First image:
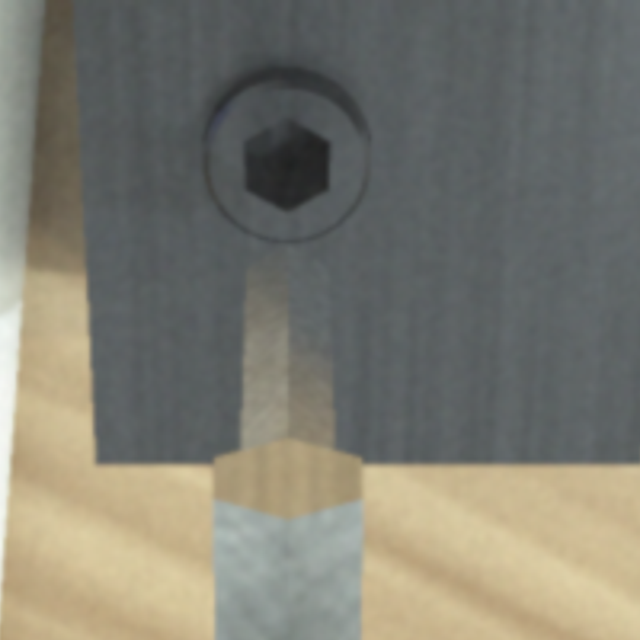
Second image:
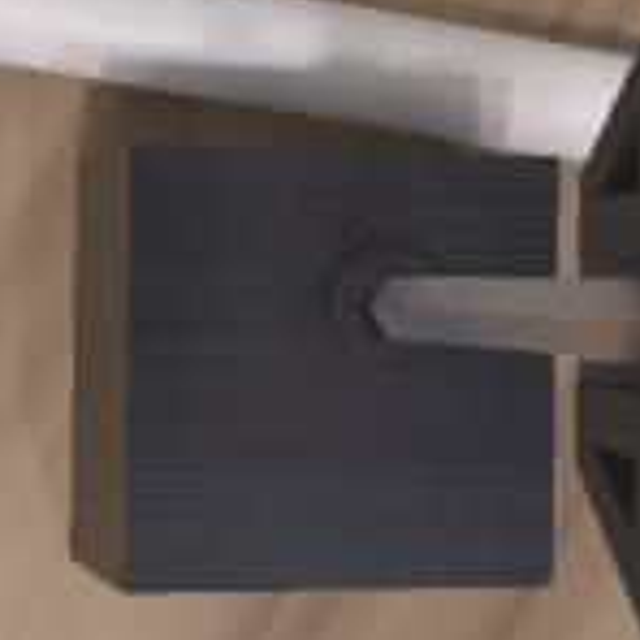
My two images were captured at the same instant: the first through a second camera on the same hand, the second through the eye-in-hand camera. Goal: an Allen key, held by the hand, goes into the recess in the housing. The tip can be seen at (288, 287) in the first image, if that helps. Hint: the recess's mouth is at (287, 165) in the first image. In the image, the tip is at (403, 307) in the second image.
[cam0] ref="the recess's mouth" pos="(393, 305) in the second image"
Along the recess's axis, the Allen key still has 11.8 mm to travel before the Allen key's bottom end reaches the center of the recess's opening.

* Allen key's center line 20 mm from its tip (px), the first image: (288, 456)
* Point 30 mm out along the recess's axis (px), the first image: (287, 396)
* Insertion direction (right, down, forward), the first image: [0.00, -0.61, 0.79]
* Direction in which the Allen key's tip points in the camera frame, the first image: [0.00, -0.61, 0.79]
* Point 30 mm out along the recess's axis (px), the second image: (504, 310)
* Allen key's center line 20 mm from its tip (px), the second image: (479, 311)
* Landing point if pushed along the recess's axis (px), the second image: (364, 305)
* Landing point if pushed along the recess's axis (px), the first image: (288, 204)
